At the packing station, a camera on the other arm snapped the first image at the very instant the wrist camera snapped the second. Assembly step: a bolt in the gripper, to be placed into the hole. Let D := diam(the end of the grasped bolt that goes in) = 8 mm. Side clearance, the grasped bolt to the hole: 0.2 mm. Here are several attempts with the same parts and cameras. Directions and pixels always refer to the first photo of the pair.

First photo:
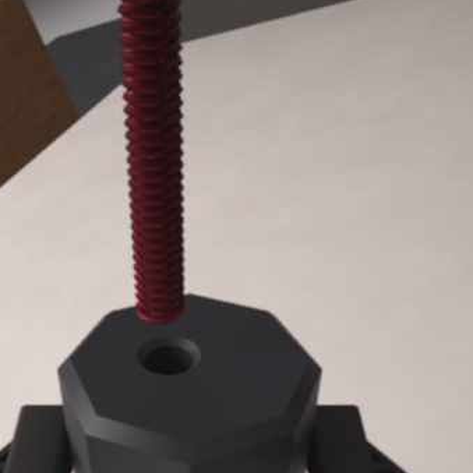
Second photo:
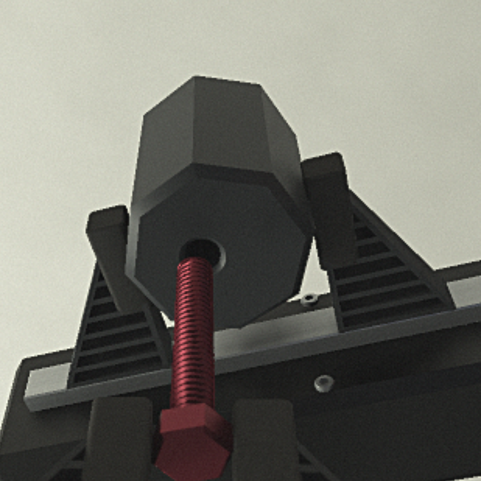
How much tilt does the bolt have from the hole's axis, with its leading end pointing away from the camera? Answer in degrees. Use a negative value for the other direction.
0
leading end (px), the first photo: (160, 311)
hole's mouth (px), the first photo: (168, 355)

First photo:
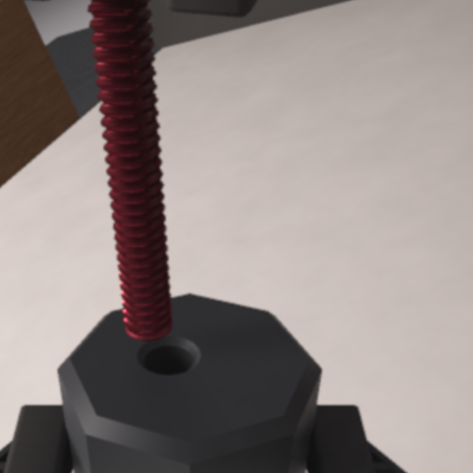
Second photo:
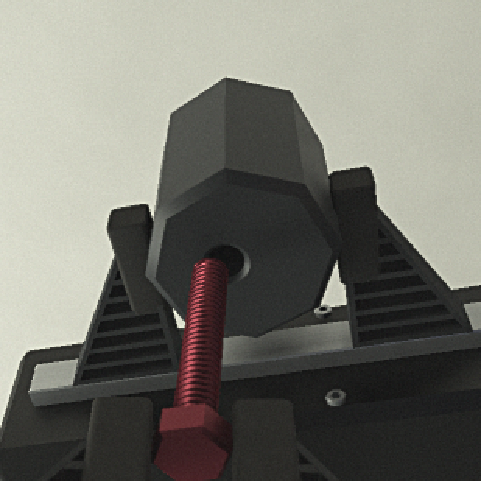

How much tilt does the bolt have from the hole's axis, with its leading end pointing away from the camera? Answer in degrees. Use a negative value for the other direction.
-1
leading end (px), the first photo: (149, 328)
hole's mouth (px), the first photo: (168, 355)

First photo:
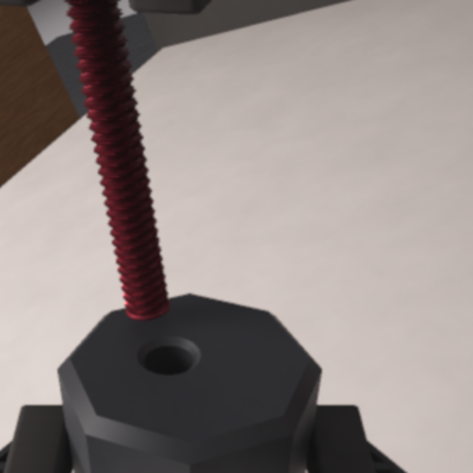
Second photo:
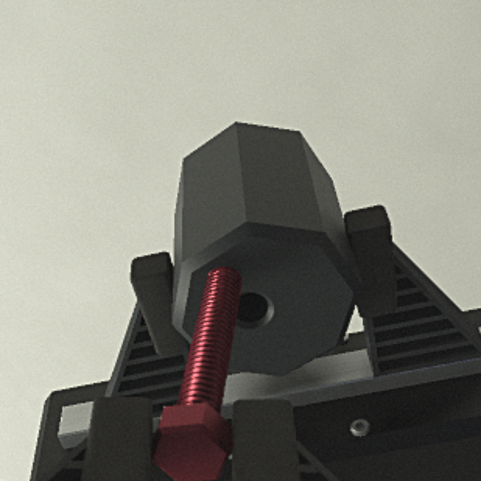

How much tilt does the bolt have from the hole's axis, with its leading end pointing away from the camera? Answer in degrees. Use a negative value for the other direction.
-5
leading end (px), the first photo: (148, 310)
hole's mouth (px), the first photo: (168, 355)

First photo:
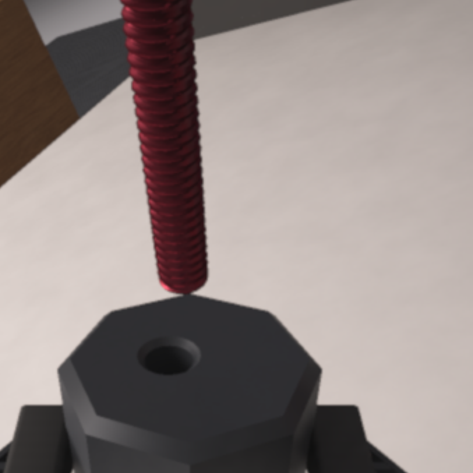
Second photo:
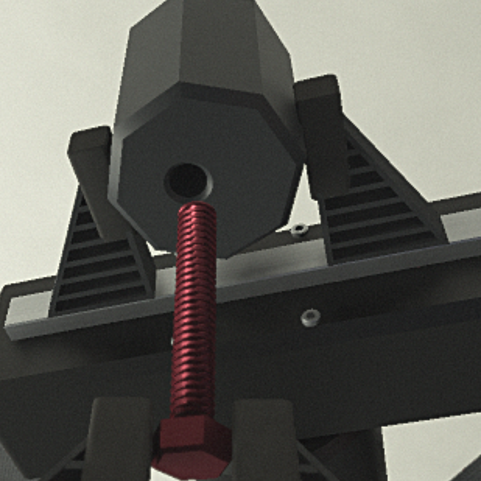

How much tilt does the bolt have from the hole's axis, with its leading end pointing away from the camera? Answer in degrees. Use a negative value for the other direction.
13
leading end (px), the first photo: (183, 277)
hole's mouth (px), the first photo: (168, 355)

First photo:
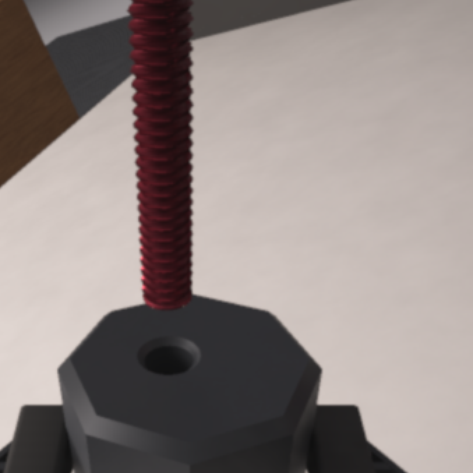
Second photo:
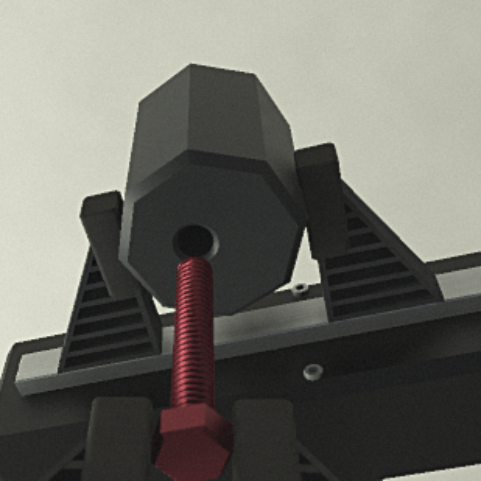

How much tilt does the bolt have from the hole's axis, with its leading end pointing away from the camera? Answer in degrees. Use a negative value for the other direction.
0
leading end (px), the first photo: (167, 297)
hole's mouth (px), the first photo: (168, 355)

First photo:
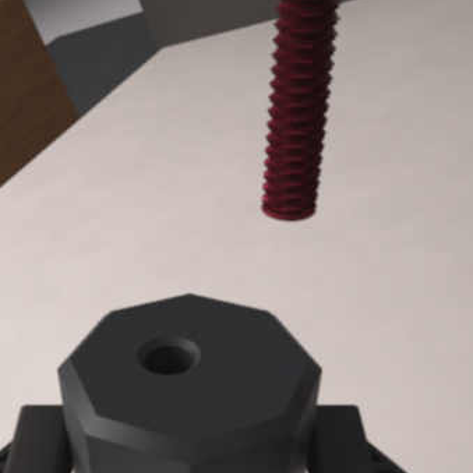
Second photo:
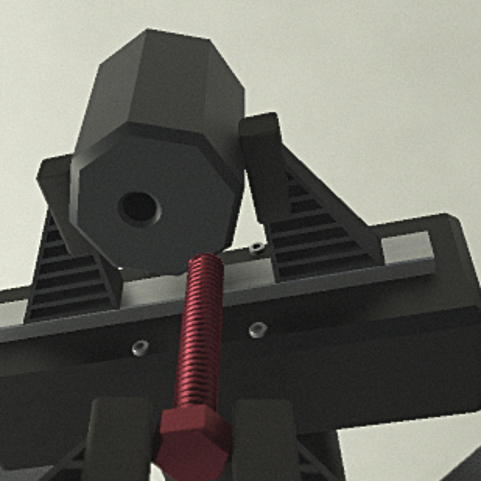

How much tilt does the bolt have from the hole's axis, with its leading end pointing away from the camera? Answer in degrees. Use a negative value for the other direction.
-4
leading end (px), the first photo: (288, 211)
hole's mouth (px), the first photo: (168, 355)
